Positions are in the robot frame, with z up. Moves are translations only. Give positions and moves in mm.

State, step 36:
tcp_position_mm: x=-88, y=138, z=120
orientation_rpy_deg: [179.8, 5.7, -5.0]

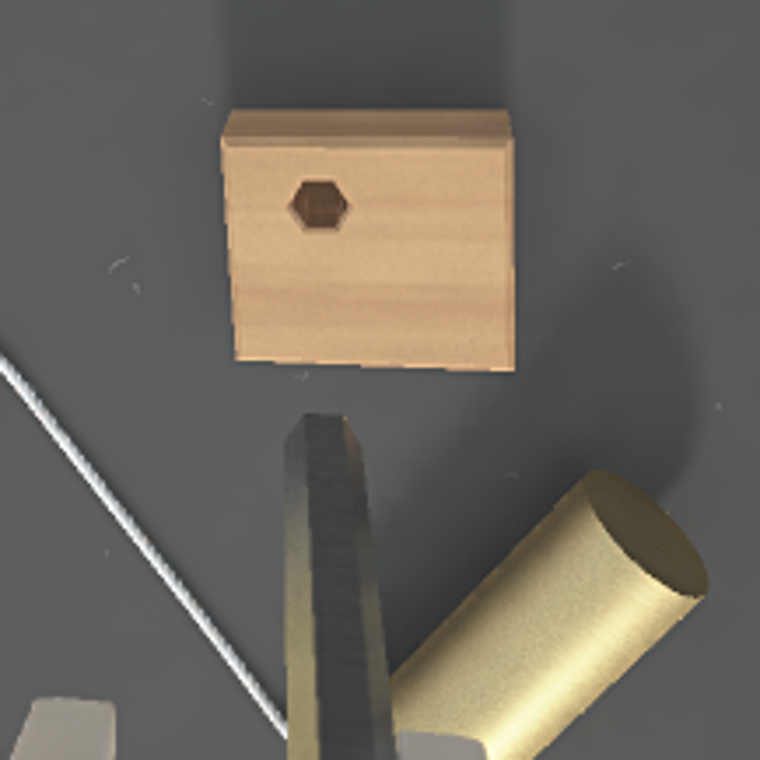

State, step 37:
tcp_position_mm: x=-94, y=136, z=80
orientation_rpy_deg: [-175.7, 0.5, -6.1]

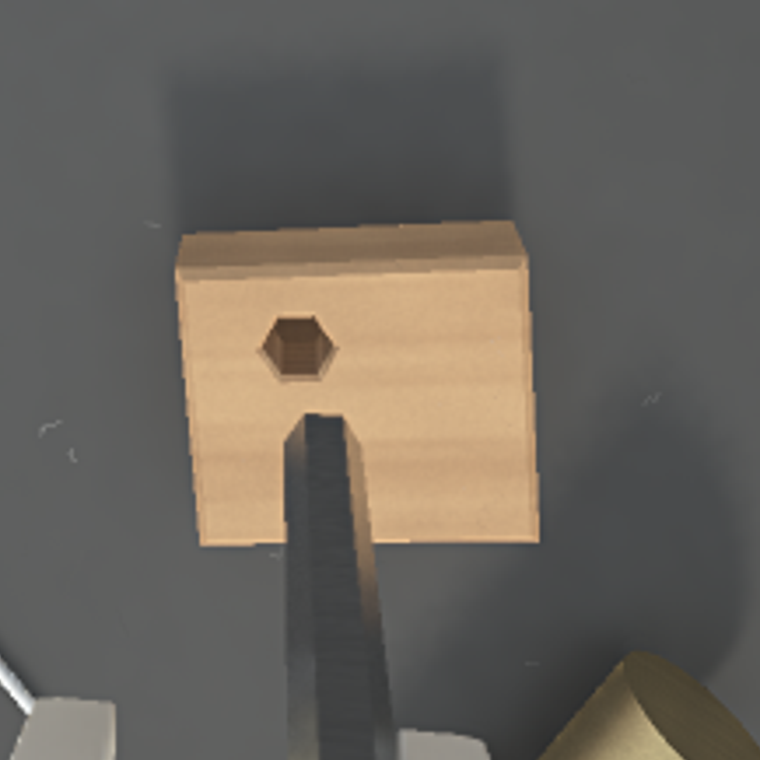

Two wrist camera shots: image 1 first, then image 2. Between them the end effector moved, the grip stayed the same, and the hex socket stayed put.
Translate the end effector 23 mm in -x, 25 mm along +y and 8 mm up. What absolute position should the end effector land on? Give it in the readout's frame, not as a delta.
x=-117, y=161, z=88

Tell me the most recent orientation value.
[-175.7, 0.5, -6.1]

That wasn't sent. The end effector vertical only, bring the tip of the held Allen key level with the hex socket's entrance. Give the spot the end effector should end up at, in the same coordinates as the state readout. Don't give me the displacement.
x=-94, y=136, z=57
